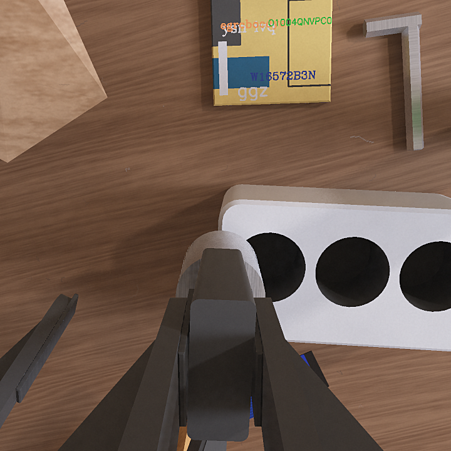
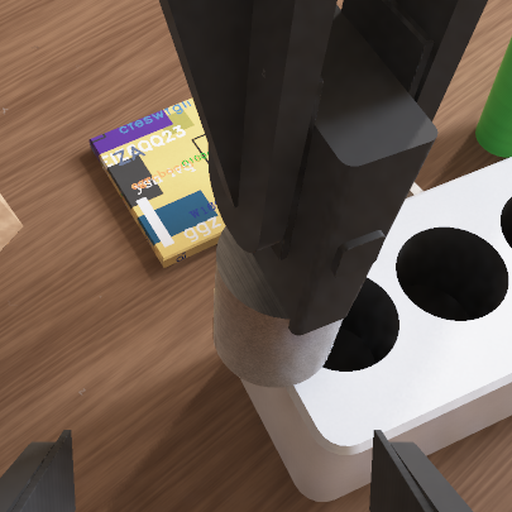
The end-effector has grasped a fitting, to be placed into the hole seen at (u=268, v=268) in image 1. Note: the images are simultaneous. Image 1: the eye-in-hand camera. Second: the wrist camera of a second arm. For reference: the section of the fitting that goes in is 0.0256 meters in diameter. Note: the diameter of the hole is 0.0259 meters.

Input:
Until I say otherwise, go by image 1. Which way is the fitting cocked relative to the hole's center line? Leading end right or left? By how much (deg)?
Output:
3° left
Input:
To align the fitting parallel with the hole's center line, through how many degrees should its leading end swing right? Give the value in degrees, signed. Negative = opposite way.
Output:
+3
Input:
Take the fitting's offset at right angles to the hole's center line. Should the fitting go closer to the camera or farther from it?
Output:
Farther
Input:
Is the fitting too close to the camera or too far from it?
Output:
Too close
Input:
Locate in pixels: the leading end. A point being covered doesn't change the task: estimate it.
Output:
(220, 265)
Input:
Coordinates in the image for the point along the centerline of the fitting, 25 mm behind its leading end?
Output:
(220, 291)
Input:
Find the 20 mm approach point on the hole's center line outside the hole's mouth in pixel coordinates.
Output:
(272, 287)
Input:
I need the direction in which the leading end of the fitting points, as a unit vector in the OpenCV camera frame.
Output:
[0.00, -0.23, 0.97]
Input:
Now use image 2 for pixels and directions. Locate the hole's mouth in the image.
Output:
(341, 319)
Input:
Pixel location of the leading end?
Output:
(272, 335)
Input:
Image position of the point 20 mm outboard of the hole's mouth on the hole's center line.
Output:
(356, 269)
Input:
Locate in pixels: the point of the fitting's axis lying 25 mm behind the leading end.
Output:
(285, 270)
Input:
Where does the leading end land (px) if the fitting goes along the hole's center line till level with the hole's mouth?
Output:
(271, 343)
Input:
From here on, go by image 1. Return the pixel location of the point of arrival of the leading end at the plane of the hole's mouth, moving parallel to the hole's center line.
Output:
(221, 262)
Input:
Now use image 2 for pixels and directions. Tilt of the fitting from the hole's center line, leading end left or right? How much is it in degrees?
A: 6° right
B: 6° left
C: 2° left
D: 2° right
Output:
C
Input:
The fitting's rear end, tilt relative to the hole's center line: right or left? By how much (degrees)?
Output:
2° right
